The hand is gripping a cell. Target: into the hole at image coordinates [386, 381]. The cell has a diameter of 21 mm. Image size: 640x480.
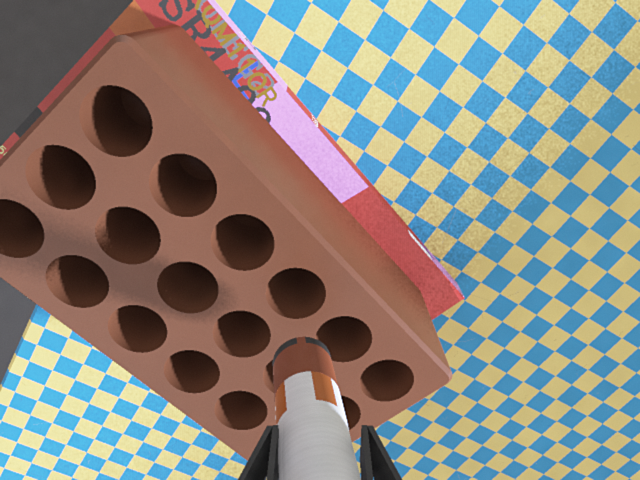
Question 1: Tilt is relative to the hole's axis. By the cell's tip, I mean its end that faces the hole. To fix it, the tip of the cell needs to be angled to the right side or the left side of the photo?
It needs to be angled to the right side.

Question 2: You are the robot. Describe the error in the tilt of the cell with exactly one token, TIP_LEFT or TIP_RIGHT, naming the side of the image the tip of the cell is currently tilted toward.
TIP_LEFT

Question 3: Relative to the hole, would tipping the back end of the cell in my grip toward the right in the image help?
No

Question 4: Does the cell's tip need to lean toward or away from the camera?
It needs to lean toward the camera.

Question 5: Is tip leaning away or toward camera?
away

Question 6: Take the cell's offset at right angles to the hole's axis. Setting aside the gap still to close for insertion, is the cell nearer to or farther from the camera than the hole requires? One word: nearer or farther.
nearer

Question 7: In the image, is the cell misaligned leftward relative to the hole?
Yes
